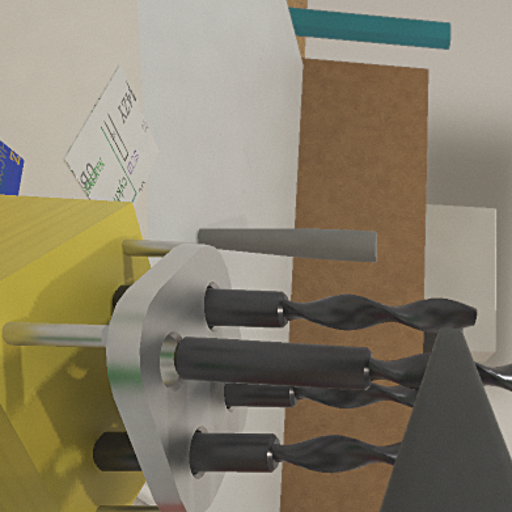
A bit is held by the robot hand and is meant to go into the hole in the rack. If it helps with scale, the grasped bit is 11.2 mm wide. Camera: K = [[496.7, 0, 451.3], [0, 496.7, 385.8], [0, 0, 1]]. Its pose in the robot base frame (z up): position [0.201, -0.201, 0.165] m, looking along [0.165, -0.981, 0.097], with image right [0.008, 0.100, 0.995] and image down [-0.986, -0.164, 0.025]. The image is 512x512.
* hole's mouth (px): (174, 361)
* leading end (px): (182, 358)
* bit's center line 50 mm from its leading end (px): (381, 369)
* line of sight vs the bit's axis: 65°
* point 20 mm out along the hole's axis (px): (256, 364)
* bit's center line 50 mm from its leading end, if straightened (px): (381, 363)
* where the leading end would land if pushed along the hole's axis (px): (176, 358)
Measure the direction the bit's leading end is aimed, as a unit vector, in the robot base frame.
[0.04, -0.04, -1.00]
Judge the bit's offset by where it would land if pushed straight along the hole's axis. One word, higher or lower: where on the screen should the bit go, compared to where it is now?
lower
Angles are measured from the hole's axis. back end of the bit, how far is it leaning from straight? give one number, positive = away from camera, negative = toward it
-3°
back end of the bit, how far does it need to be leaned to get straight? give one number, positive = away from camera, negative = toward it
+3°
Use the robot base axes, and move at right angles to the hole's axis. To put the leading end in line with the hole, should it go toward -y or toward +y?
+y
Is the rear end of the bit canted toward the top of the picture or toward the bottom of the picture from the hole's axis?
down
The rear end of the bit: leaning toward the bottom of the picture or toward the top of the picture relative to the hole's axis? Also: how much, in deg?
down, 2°
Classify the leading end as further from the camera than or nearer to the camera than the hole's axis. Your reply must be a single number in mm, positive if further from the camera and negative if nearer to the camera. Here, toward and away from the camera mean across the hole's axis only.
1.3
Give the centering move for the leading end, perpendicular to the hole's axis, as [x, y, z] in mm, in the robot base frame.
[-1.2, 1.1, 0.0]
